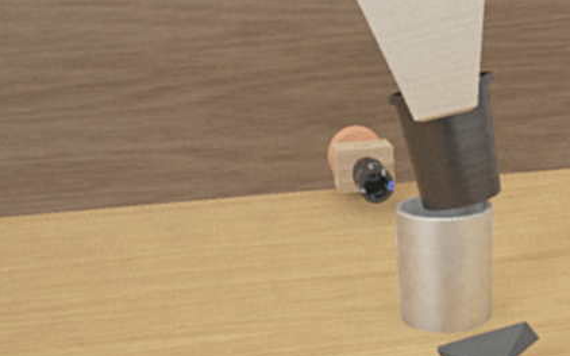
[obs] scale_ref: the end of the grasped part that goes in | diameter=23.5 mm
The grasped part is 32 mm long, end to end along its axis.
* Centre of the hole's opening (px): (443, 205)
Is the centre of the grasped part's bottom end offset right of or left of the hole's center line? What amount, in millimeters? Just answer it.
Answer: 5.2 mm right
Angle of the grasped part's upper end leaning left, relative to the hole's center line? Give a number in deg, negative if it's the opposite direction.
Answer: 11
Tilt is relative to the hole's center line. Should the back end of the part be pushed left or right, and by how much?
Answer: Right, 11°
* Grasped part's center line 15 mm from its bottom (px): (451, 146)
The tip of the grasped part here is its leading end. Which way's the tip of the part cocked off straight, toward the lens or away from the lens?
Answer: Toward
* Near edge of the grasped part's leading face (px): (462, 207)
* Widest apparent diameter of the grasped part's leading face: 81 px
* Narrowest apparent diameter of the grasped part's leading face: 18 px
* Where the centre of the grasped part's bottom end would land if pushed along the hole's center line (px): (461, 206)
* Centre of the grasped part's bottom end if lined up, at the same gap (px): (443, 197)
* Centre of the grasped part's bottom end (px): (461, 198)
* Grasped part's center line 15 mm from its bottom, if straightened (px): (461, 145)
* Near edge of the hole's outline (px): (443, 217)
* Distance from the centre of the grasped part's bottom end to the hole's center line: 5.4 mm
